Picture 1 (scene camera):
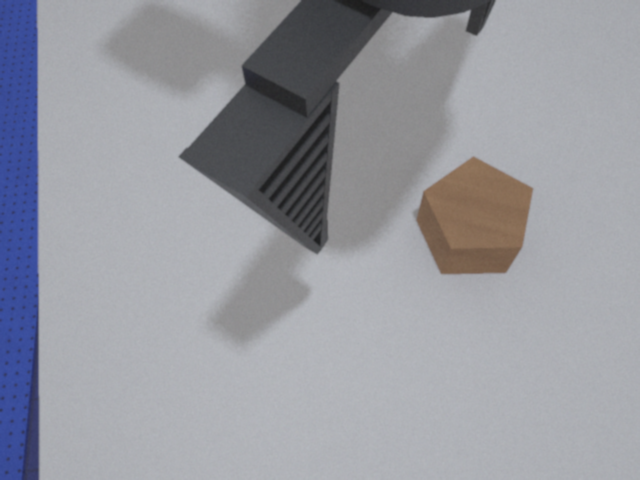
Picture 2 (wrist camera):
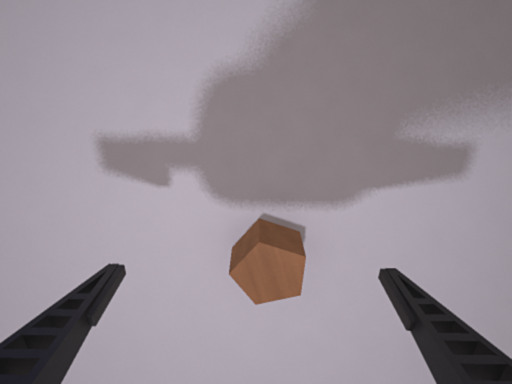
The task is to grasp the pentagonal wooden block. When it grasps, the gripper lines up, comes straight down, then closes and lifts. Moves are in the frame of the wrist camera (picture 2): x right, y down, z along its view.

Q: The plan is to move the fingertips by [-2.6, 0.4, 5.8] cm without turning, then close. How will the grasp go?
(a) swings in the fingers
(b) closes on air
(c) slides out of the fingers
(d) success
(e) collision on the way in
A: e

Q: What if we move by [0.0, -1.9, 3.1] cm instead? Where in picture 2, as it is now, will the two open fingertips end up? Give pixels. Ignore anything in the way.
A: [152, 213] and [353, 216]

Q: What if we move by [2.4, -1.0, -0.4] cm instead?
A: [187, 244] and [448, 248]

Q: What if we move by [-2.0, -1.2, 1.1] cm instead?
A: [90, 232] and [321, 236]

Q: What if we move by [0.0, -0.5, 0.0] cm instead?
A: [125, 256] and [378, 260]
